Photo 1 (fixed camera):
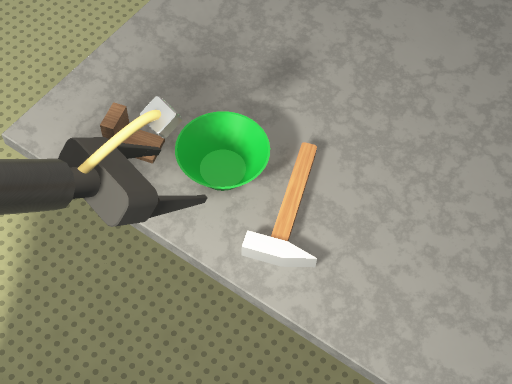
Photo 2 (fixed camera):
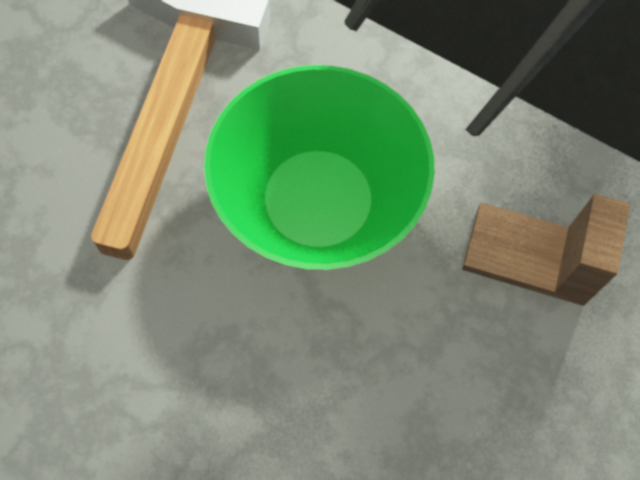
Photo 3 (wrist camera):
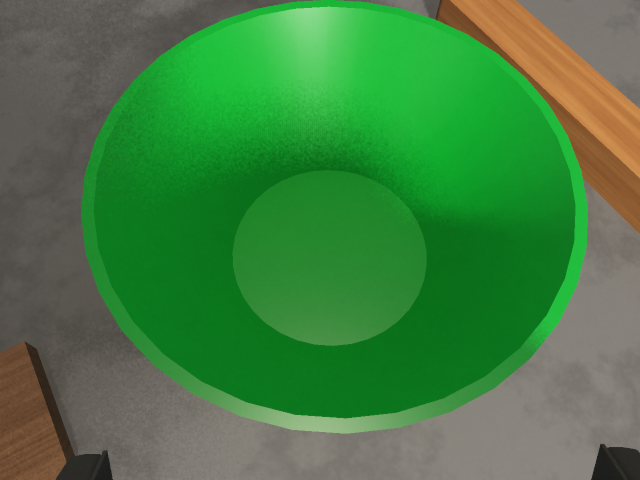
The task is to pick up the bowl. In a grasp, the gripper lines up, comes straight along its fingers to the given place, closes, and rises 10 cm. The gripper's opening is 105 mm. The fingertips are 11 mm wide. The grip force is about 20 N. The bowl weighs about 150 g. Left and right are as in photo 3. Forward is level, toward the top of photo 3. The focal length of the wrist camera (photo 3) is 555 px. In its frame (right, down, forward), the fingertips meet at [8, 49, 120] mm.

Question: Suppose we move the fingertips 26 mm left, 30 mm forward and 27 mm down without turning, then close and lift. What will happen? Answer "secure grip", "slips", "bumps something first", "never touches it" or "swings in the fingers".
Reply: bumps something first
